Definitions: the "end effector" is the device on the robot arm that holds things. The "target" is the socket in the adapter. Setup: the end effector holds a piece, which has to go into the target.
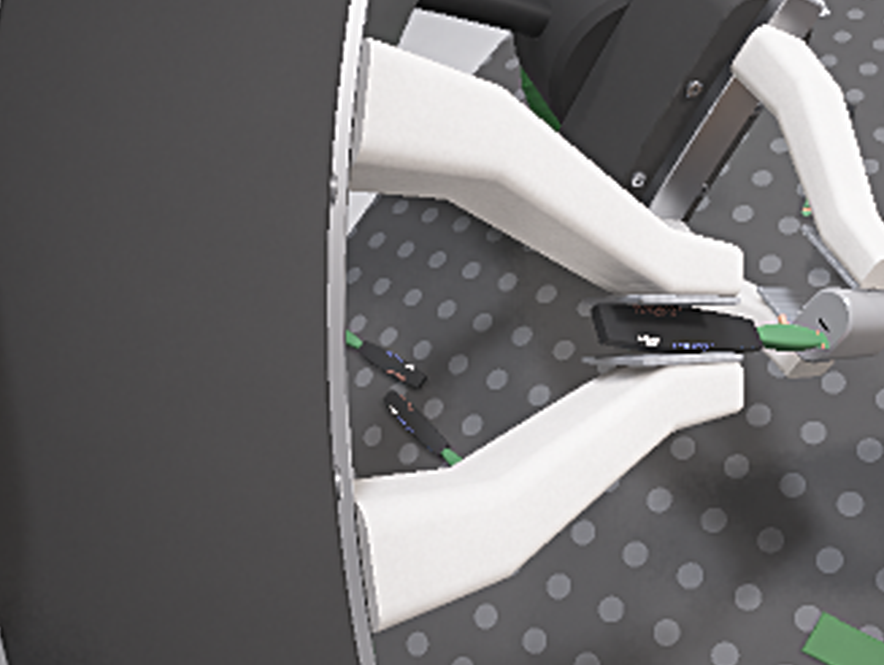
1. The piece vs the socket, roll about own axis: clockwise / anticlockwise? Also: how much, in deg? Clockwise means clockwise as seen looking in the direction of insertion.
Unclear from this view: probably between 29° clockwise and 15° anticlockwise. A closer look or another angle would help.
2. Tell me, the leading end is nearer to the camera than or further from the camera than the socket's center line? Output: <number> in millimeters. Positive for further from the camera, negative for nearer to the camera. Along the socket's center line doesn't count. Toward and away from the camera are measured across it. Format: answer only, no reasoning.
-1.1
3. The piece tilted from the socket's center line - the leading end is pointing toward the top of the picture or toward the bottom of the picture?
Down
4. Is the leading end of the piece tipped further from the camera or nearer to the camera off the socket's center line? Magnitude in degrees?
5° further
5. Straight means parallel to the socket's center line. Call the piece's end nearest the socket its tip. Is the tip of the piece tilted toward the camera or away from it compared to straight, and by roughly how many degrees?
Away from the camera, 5°
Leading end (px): [827, 340]
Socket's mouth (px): [823, 325]
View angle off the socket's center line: 35°
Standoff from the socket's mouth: 0.4 mm
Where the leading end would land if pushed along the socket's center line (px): [828, 340]
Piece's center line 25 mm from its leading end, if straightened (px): [762, 345]
